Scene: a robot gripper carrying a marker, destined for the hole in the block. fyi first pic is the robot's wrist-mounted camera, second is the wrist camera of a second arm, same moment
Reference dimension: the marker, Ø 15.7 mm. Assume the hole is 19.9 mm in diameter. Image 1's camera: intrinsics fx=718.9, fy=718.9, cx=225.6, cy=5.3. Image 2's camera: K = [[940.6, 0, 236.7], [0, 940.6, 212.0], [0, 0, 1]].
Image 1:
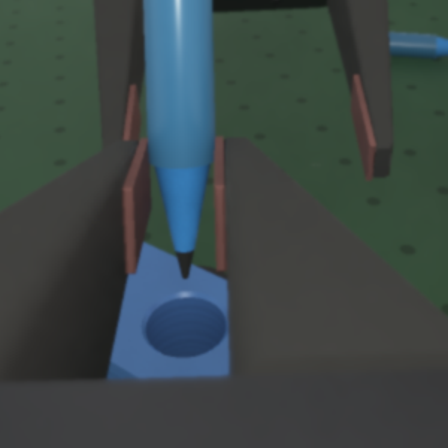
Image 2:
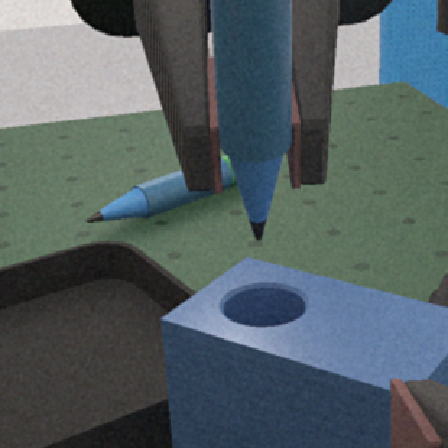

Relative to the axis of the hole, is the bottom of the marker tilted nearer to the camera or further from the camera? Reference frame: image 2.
further
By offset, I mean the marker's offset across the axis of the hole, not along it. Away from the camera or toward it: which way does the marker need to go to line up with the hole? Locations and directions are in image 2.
toward
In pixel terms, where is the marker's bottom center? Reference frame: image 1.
x=185, y=277
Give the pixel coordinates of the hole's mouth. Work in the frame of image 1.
x=186, y=322
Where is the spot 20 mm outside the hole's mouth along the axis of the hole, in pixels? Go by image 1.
x=182, y=255
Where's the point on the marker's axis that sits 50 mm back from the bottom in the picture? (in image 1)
x=179, y=65
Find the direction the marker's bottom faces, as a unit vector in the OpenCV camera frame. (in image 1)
[0.02, 1.00, 0.05]
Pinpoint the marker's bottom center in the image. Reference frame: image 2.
x=258, y=238
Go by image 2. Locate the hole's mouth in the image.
x=264, y=303
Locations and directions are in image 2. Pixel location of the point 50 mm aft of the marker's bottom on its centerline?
x=252, y=51
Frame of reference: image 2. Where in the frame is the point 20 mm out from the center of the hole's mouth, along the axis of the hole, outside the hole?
x=261, y=227
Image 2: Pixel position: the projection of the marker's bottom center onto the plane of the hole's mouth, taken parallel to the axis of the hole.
x=261, y=298
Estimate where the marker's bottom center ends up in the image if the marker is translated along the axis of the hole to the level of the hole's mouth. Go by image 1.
x=188, y=331
